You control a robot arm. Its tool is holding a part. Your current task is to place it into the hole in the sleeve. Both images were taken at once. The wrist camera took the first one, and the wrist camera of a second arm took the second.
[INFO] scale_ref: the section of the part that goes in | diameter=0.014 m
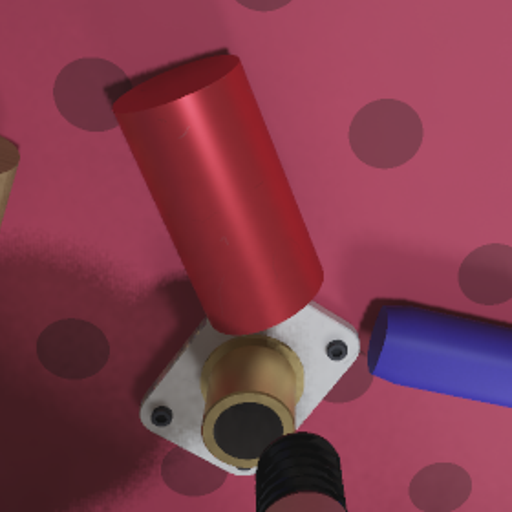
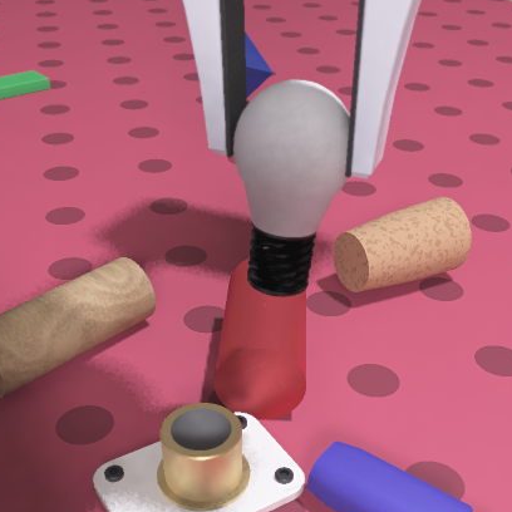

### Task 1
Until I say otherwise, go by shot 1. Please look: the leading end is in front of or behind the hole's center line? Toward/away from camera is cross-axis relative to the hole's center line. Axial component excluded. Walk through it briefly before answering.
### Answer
Shot 1: leading end at x=298, y=466, hole at x=248, y=431
Shot 2: leading end at x=277, y=282, hole at x=201, y=428
Let g be the gap along the axis, d the offset away from shot 1's camera, and s the offset to the right in shot 1
s ≈ 9.3 mm
In shot 1 it looks 5.0 mm out along the axis: 0.66 g + 0.75 d - 0.03 s = 5.0
In shot 2 it looks 31.4 mm out along the axis: 0.72 g - 0.59 d - 0.36 s = 31.4
Solving: g = 31.4 mm, d = -20.6 mm
Final answer: in front
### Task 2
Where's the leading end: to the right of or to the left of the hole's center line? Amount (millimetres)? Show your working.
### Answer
Leading end at x=298, y=466, hole at x=248, y=431
Gap along the axis ≈ 31.2 mm
Pushed straight in, it lands at x=298, y=346
Its miss has a component of 45.9 px to the right
Scale that way ≈ 4.92 px/mm
Offset = 45.9 / 4.92 = 9.3 mm
Final answer: 9.3 mm right
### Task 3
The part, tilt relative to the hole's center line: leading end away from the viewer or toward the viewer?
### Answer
away
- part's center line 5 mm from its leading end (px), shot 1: x=299, y=489
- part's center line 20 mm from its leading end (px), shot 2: x=288, y=194
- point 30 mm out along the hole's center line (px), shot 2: x=194, y=324
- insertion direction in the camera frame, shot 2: [-0.02, 0.73, 0.68]
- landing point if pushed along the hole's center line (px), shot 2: x=273, y=389
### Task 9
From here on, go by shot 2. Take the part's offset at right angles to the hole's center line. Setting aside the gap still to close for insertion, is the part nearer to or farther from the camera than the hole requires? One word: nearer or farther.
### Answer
farther
